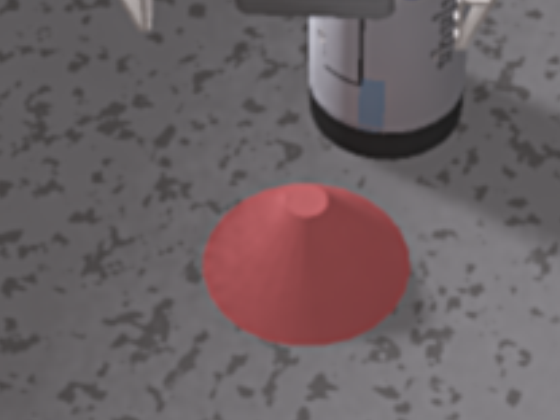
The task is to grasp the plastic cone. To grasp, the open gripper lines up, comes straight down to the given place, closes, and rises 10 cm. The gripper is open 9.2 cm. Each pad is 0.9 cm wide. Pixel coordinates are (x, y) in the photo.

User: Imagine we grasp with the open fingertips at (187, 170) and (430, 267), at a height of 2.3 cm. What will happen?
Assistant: It slips out of the fingers as they lift.
